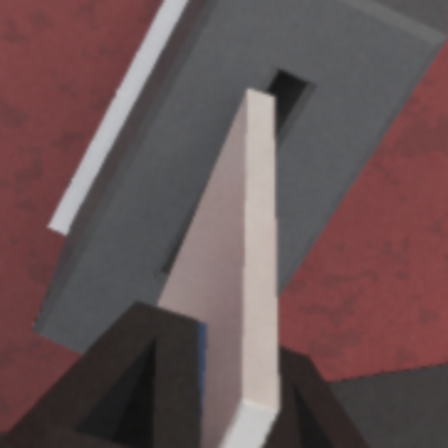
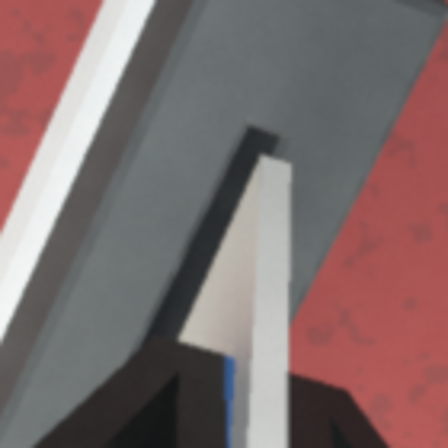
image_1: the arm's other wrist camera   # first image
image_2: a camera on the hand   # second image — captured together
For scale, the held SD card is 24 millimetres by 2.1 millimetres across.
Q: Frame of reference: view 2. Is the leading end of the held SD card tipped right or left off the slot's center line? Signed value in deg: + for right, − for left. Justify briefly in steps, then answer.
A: Leading end at [217, 287]
10 mm back along its center line: [210, 377]
If it were straight, that would be at [230, 363]
The difference has a component of 22.2 px left
At about 15.16 px/mm, that's 22.2 / 15.16 = 1.5 mm
Its back end leans asin(1.5 / 10) = 9° that way, so its leading end points right
So: 9
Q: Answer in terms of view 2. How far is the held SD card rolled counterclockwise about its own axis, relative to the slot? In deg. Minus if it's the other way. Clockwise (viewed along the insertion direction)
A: 5
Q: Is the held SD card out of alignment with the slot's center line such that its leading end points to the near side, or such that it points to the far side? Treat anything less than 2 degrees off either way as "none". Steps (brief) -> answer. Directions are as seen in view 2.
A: Leading end at [217, 287]
10 mm back along its center line: [210, 377]
If it were straight, that would be at [230, 363]
The difference has a component of 11.9 px to the far side
At about 12.2 px/mm, that's 11.9 / 12.2 = 1.0 mm
Its back end leans asin(1.0 / 10) = 6° that way, so its leading end points to the near side
So: Near side
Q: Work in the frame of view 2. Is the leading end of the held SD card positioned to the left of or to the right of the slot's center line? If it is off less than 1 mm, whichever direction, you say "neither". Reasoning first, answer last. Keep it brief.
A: Leading end at [217, 287], slot at [197, 272]
Gap along the axis ≈ 3.0 mm
Pushed straight in, it lands at [214, 266]
Its miss has a component of 17.4 px right
Scale that way ≈ 13.66 px/mm
Offset = 17.4 / 13.66 = 1.3 mm
So: Right
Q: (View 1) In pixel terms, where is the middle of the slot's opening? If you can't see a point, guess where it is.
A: [229, 186]
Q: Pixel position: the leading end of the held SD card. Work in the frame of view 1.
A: [208, 215]
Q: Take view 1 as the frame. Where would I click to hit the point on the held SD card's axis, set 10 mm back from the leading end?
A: [203, 301]
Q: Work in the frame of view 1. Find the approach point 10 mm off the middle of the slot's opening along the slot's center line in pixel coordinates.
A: [208, 278]
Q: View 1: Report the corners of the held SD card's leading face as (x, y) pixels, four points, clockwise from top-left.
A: [247, 87], [273, 95], [171, 334], [147, 327]
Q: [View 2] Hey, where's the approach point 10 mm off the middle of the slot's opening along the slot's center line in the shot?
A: [208, 345]
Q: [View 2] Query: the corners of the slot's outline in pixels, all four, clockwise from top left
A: [249, 128], [282, 139], [149, 403], [118, 393]
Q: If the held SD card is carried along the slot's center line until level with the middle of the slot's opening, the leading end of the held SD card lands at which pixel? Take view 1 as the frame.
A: [214, 189]
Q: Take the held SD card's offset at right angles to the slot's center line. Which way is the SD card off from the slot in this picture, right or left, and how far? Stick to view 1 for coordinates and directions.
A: Left, 1.1 mm
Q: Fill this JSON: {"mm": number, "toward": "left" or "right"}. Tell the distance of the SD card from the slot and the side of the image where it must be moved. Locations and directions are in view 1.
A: {"mm": 1.1, "toward": "right"}
